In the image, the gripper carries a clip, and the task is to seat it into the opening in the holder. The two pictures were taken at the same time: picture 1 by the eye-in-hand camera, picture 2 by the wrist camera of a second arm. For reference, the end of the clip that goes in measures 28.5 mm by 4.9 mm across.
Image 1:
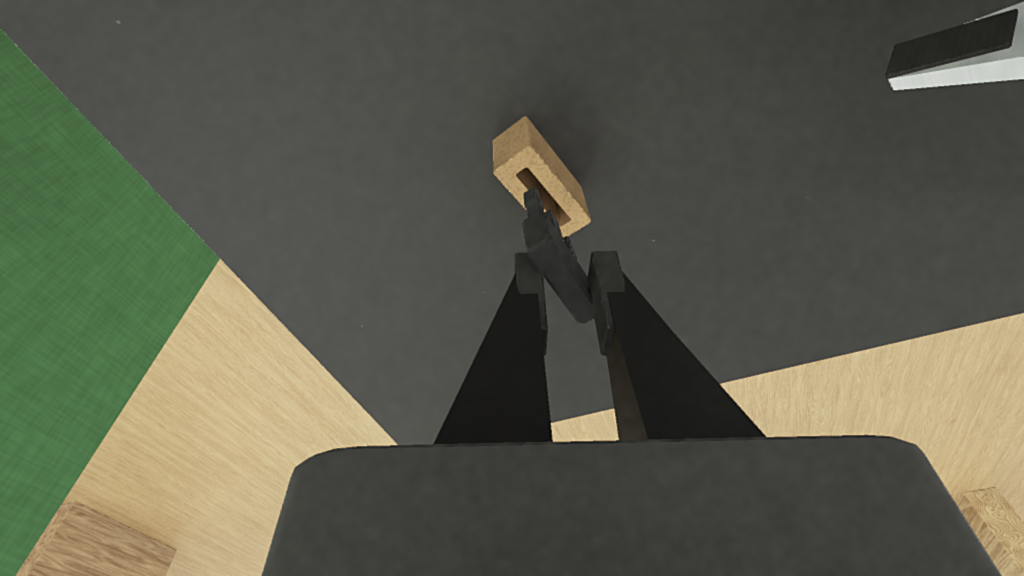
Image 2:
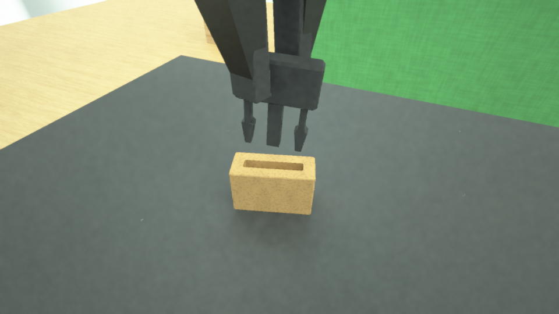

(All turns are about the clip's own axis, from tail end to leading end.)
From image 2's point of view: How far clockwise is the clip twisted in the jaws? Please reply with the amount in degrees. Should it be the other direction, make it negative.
-32
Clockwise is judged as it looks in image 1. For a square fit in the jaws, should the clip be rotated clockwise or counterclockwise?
clockwise
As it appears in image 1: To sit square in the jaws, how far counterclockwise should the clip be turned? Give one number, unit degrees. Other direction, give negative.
-32
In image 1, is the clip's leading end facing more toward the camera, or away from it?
away
